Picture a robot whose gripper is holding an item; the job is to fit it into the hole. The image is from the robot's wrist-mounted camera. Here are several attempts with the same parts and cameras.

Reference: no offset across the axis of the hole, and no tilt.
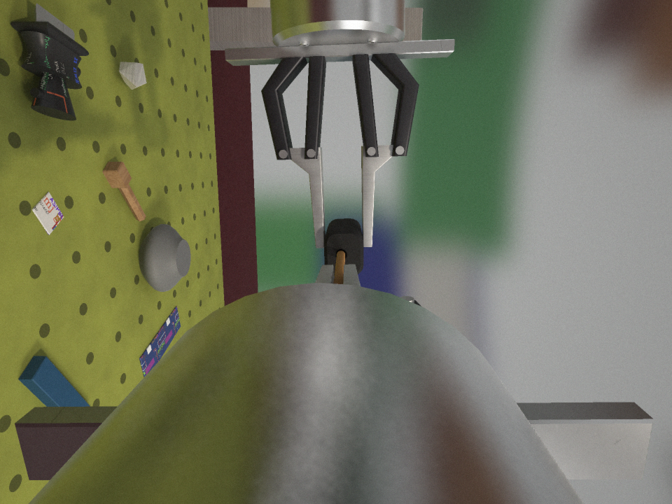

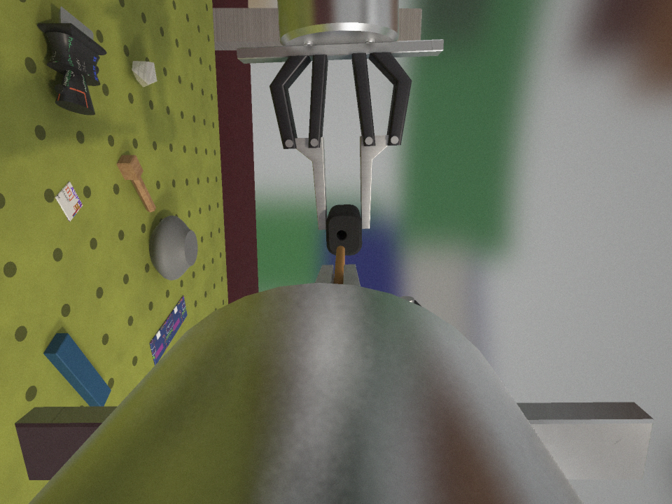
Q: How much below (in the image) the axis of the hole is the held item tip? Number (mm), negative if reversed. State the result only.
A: 3.2
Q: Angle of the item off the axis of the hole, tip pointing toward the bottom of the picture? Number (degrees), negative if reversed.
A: -4
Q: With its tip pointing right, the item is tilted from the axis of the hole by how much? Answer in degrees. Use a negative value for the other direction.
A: 0
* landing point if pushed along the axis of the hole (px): (341, 240)
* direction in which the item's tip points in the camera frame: [0.03, -0.30, 0.95]
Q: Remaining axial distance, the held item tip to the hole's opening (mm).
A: Hard to tell when looking along the axis: roughly 16 to 42 mm. A look from the side would help.
